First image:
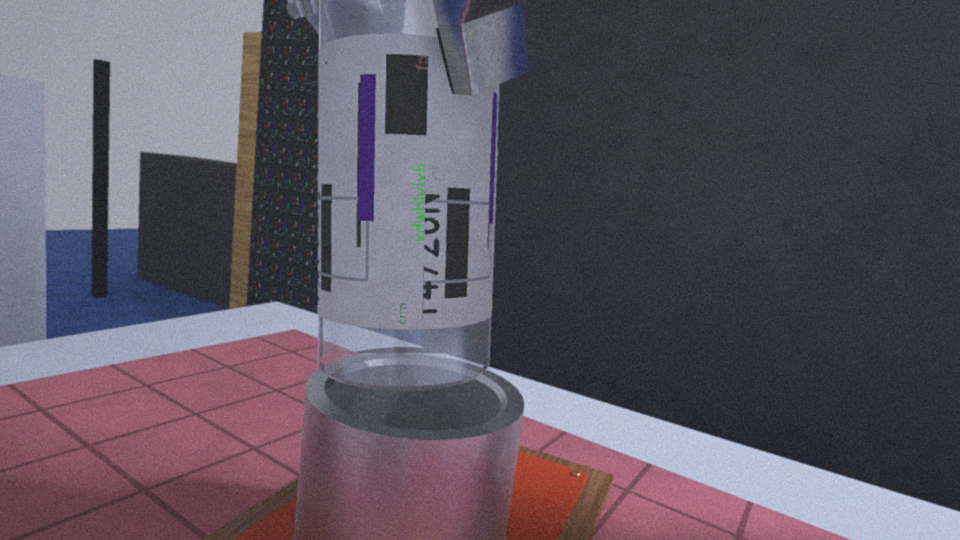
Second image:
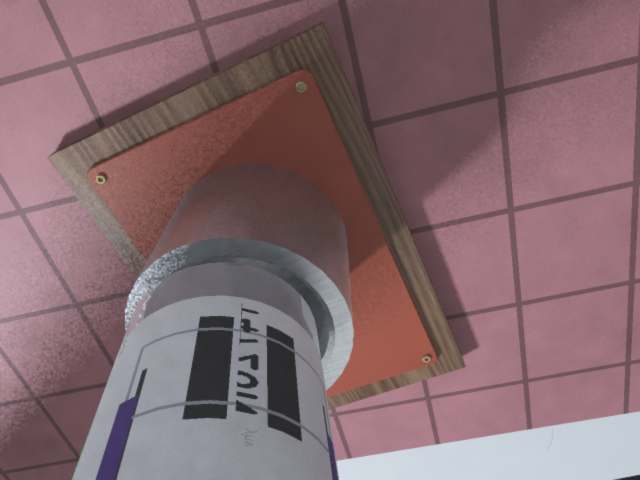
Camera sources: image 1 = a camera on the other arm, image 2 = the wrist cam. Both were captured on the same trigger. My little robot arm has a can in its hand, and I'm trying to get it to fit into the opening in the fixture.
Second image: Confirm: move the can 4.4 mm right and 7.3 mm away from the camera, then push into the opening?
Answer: Not yet. Tilt the can's tail end 5° left and 3° away from the camera, pivoting on its leading end. Then make that move, and push it straight in.
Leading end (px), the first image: (405, 365)
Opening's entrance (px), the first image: (417, 388)
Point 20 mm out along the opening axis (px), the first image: (423, 334)
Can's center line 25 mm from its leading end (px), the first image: (406, 292)
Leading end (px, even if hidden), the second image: (225, 338)
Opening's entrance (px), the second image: (239, 336)
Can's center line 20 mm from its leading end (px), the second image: (220, 384)
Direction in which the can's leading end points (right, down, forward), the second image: [-0.10, -0.47, 0.87]
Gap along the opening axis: 10.5 mm
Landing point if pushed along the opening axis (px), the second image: (230, 317)
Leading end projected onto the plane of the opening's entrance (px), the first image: (402, 395)

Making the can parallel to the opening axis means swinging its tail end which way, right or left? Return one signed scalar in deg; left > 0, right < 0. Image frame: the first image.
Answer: -5

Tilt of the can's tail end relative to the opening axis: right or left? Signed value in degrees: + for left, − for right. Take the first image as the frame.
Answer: +5
